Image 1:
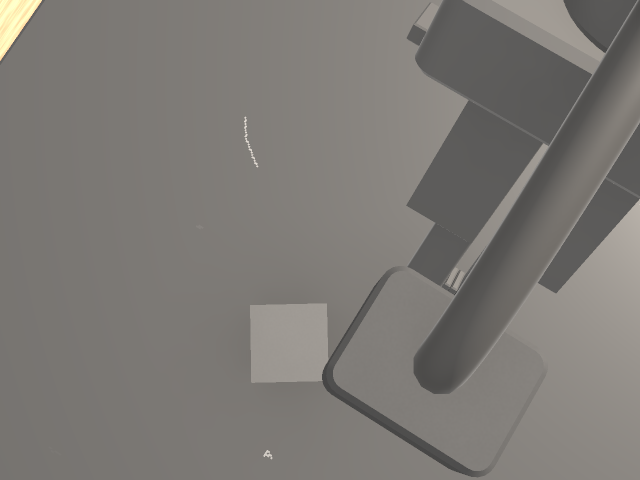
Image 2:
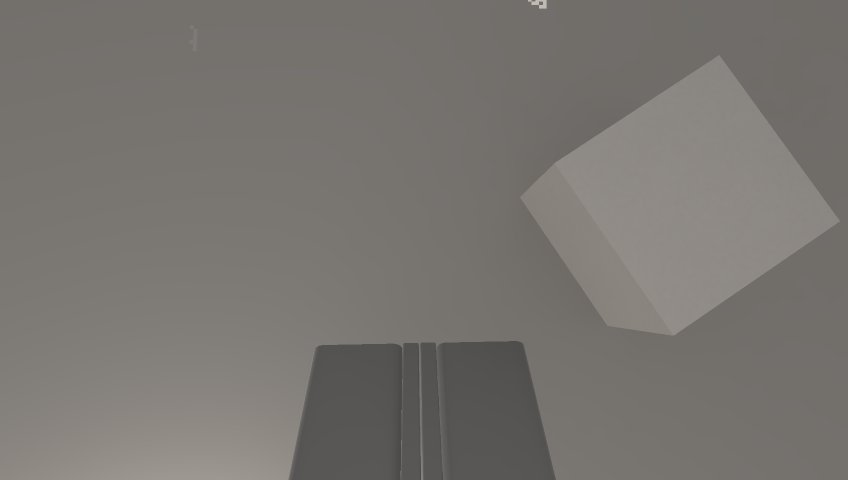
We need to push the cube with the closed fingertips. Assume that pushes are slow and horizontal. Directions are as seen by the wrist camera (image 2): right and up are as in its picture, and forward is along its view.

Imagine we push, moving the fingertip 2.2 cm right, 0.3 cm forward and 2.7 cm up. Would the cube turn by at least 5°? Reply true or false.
true
